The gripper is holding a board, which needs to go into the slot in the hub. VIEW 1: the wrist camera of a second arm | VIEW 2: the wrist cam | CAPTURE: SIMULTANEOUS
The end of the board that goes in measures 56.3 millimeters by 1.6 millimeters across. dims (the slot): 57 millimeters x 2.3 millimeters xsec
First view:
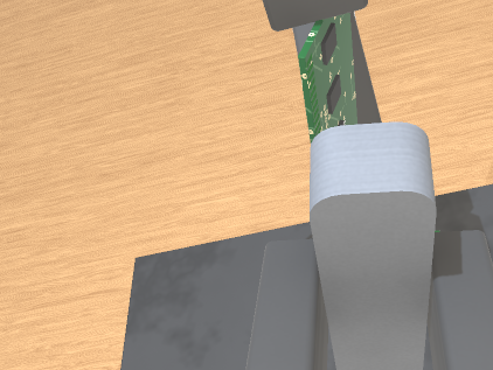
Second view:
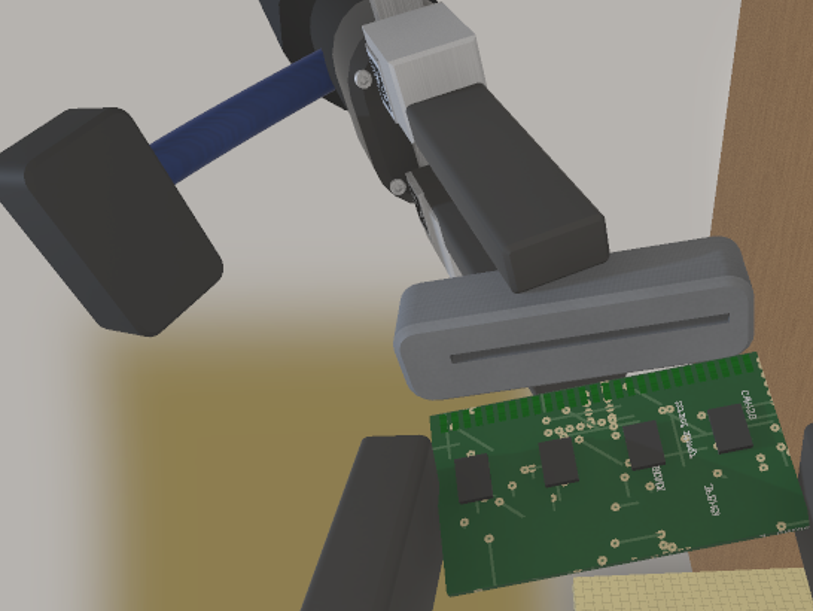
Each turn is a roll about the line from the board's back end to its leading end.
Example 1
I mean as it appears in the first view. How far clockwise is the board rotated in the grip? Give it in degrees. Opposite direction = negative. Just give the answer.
3
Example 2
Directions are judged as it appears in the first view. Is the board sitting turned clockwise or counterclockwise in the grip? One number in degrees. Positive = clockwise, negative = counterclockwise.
3
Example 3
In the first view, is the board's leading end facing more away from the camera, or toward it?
toward
